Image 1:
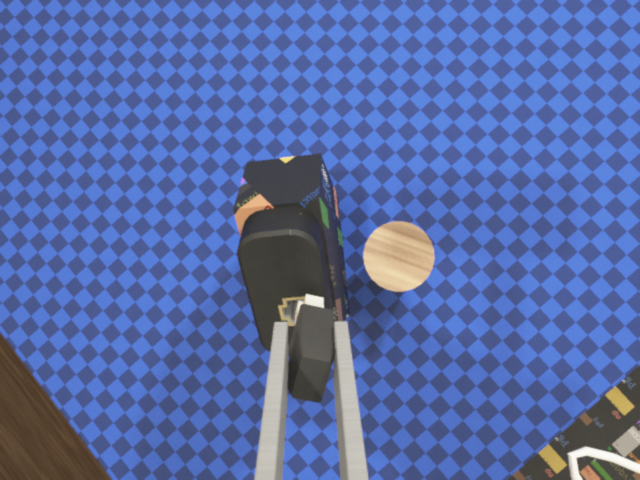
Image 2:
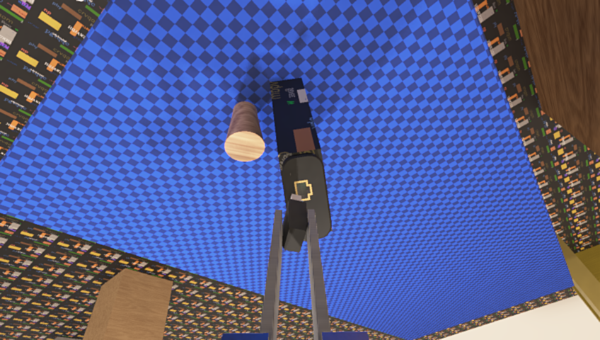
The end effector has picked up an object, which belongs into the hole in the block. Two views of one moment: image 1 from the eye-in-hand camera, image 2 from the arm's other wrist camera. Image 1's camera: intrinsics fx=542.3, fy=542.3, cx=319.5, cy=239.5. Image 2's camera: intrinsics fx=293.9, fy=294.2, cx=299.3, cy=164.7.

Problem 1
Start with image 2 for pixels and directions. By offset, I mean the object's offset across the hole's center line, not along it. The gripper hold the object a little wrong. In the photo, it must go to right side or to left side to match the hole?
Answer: Right side
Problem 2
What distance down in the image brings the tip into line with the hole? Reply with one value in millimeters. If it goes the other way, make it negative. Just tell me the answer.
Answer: -6.7
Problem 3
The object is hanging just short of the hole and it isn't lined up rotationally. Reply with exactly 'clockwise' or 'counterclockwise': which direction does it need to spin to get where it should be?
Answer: counterclockwise
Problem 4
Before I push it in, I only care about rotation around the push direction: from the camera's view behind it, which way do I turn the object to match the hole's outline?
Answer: Counterclockwise
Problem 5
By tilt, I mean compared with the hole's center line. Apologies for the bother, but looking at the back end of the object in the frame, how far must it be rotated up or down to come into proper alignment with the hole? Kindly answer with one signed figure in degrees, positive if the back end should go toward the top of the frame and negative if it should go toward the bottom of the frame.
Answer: +14.2°
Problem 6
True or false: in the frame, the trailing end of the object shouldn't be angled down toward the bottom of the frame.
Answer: True
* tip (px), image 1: (311, 309)
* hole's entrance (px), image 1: (297, 311)
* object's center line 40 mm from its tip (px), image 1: (311, 369)
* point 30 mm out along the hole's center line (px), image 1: (292, 369)
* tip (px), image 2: (294, 202)
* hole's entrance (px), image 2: (302, 190)
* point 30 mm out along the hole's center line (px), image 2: (305, 199)
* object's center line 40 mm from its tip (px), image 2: (294, 234)
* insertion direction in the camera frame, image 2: [-0.05, -0.10, 0.99]
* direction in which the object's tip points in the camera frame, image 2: [-0.02, -0.34, 0.94]
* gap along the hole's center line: 6.1 mm
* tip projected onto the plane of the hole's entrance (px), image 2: (294, 200)
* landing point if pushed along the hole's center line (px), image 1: (311, 298)
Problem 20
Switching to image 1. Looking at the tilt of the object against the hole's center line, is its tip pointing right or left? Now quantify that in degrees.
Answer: left, 1.0°
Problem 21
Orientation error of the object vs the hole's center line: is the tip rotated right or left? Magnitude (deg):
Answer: left, 1.0°
